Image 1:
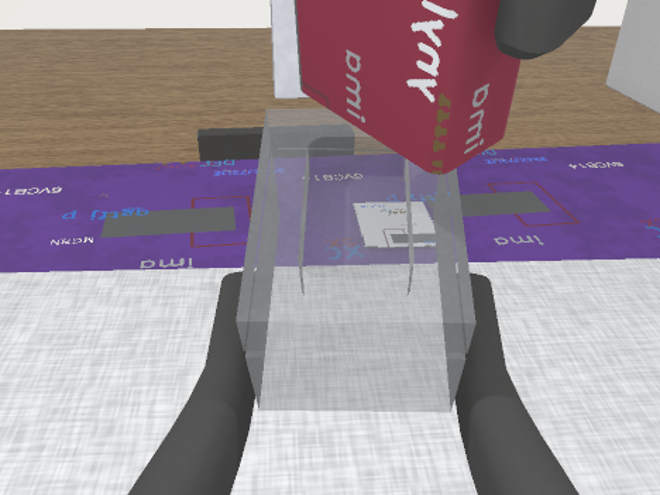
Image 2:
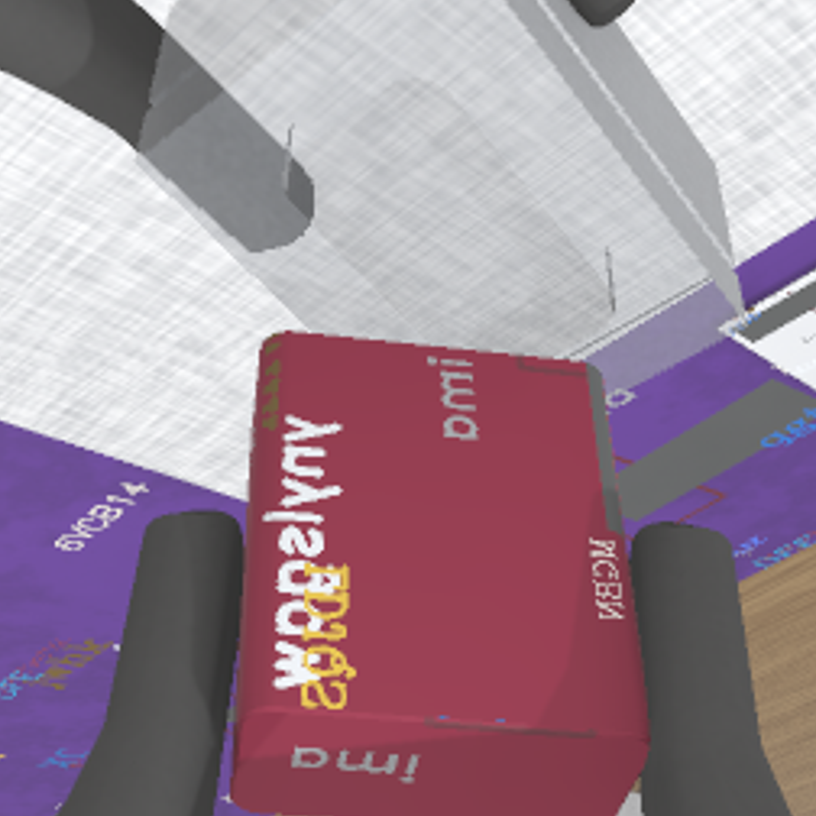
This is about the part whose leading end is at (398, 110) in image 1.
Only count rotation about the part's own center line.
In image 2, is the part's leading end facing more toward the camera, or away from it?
away
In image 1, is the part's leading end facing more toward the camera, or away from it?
away
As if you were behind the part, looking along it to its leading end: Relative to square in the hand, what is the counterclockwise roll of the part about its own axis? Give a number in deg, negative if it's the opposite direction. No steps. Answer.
-9
